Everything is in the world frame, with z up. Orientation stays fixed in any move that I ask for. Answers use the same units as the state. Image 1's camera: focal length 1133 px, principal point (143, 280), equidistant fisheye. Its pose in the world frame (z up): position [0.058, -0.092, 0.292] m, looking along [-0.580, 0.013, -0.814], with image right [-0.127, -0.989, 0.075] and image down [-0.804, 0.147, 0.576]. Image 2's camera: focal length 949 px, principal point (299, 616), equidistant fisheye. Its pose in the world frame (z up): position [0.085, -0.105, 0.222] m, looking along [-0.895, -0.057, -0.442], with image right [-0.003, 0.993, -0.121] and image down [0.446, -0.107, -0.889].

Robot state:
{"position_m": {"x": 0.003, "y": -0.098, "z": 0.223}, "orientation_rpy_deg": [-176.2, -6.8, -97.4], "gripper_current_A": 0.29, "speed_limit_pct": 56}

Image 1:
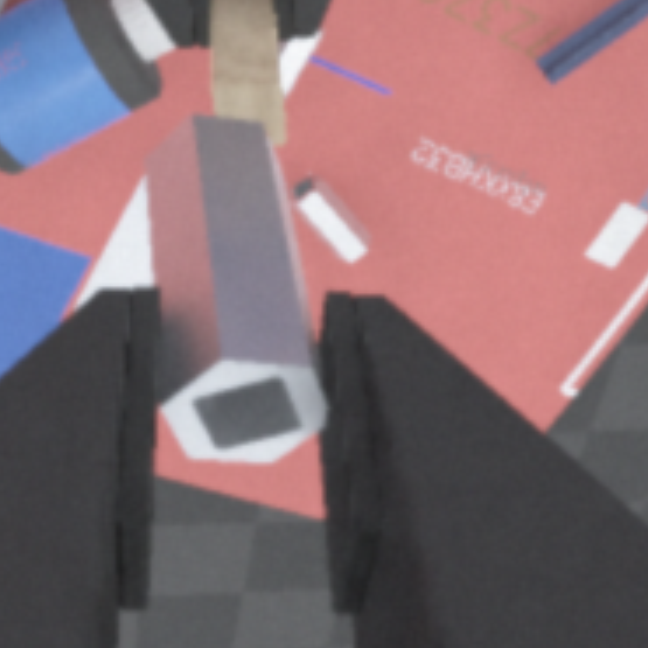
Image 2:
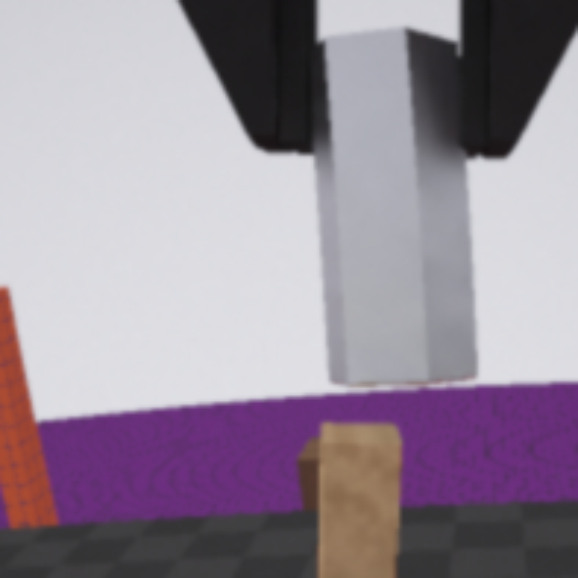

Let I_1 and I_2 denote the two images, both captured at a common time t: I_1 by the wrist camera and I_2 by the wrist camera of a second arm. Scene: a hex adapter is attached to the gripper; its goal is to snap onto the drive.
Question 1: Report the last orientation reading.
[-176.2, -6.8, -97.4]
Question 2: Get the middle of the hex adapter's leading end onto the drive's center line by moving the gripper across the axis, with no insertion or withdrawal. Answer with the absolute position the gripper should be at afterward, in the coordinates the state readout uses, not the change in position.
{"x": 0.005, "y": -0.101, "z": 0.223}
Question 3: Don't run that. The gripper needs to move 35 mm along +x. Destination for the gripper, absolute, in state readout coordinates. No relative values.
{"x": 0.038, "y": -0.098, "z": 0.223}
